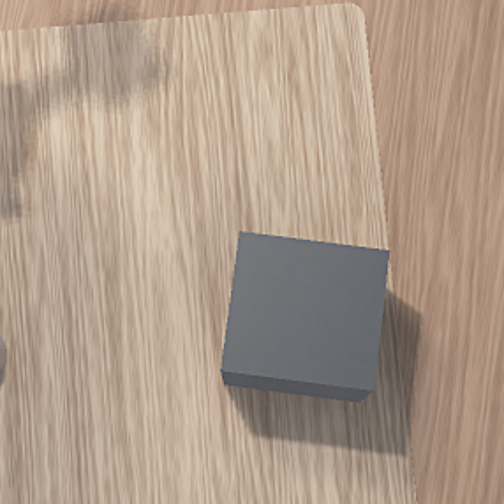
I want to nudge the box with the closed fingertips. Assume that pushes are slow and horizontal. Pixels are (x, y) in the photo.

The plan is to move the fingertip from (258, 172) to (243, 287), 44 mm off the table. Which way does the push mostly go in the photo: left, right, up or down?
down

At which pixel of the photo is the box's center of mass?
(302, 321)

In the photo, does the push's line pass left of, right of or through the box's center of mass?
Left of it

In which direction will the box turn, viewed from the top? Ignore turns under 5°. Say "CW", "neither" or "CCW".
CCW
